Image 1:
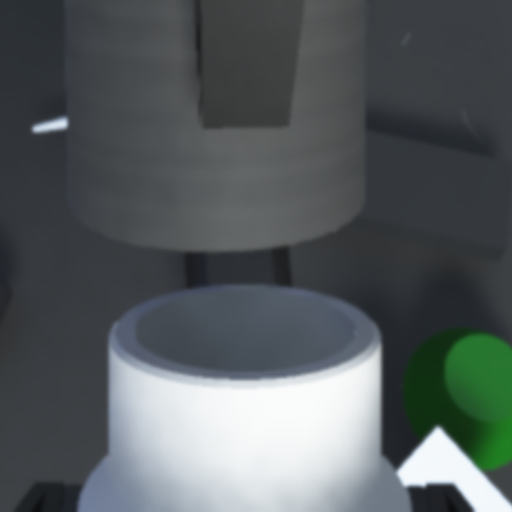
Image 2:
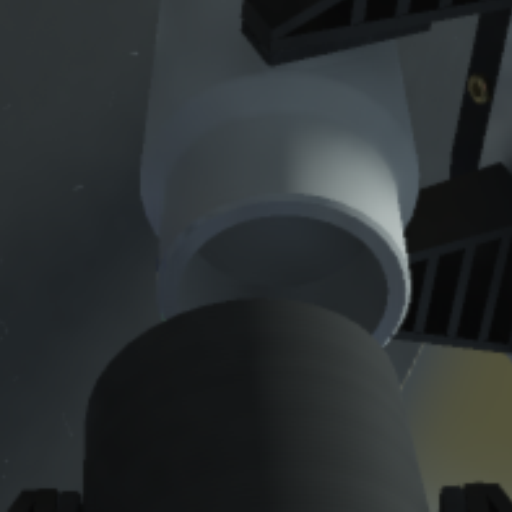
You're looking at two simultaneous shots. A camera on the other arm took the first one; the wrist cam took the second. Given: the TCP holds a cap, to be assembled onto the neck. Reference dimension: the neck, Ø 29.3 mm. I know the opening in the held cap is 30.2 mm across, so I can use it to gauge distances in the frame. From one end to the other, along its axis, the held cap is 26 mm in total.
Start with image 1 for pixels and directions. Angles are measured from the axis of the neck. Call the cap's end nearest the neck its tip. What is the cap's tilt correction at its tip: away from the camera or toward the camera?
The tip needs 5° toward the camera.
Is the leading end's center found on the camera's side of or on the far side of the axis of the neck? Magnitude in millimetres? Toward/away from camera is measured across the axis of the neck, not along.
Far side, 4 mm
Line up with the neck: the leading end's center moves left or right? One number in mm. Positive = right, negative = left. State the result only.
3
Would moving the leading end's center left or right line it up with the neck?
Right
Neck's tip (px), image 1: (244, 326)
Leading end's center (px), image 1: (216, 196)
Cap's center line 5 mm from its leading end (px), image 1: (216, 152)
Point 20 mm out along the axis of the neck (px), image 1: (244, 142)
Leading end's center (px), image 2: (244, 413)
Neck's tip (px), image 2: (283, 296)
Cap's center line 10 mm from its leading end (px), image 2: (253, 501)
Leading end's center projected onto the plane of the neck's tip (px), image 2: (244, 315)
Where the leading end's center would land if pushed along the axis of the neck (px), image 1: (216, 313)
